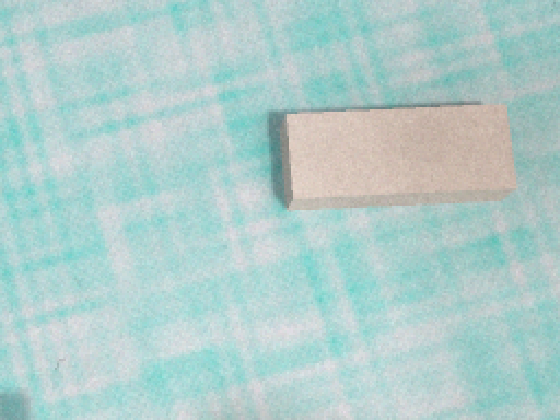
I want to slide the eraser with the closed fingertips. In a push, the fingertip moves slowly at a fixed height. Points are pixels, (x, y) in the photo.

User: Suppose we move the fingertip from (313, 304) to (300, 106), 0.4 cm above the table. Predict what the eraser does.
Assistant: It slides, and turns clockwise by about 50° (seen from above).

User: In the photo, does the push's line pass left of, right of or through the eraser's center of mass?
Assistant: Left of it

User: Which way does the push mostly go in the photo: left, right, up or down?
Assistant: up
